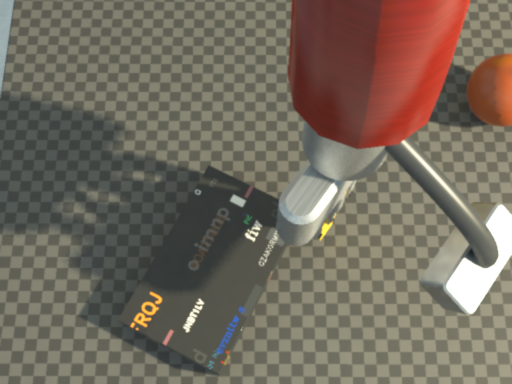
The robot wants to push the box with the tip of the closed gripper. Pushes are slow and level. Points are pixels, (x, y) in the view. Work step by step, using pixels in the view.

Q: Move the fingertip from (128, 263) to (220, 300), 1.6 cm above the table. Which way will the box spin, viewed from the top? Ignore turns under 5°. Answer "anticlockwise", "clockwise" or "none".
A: Center of mass: (213, 267)
Looking along the push, its line passes 2.3 cm right of the center of mass.
Pushing on the right turns it counterclockwise.
Answer: anticlockwise
